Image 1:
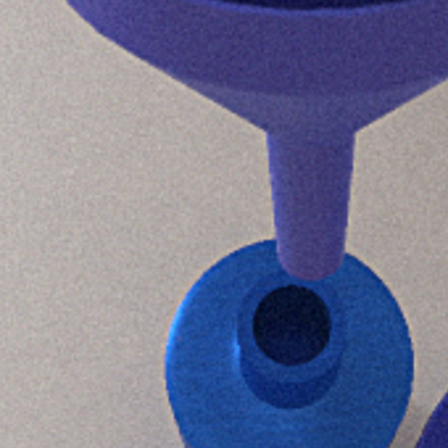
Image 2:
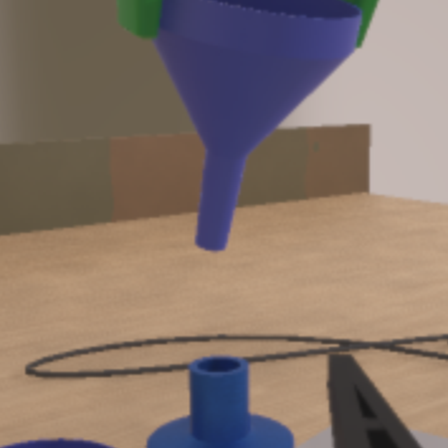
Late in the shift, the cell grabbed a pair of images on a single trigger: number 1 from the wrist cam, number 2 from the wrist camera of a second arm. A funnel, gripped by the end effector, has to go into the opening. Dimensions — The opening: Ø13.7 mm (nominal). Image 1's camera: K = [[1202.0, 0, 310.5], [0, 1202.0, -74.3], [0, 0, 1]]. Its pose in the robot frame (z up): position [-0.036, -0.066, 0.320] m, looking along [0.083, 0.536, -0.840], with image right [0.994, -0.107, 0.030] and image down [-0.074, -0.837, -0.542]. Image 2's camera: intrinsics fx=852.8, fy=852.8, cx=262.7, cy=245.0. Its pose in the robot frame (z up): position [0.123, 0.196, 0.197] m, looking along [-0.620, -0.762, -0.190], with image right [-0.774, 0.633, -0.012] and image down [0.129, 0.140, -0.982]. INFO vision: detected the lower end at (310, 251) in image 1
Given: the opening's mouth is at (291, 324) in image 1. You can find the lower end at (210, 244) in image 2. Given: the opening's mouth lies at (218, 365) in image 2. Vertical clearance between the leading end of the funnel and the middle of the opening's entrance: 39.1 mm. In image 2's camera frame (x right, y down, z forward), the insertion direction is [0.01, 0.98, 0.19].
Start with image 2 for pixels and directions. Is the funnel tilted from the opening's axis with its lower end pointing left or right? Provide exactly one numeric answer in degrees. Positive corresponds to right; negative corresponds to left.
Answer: -10

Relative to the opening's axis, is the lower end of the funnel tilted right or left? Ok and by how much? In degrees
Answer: 10° left

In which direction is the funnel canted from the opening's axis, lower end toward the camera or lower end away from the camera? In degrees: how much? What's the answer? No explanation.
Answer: 15° away

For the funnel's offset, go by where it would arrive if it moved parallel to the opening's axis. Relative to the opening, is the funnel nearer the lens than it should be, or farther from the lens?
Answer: Nearer

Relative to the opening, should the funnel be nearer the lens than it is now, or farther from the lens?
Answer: Farther
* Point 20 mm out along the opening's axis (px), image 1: (294, 291)
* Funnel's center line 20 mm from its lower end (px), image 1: (310, 162)
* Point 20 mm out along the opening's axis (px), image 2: (217, 303)
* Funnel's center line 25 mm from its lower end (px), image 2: (223, 167)
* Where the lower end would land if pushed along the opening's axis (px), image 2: (213, 366)
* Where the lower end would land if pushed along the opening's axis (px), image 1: (304, 322)
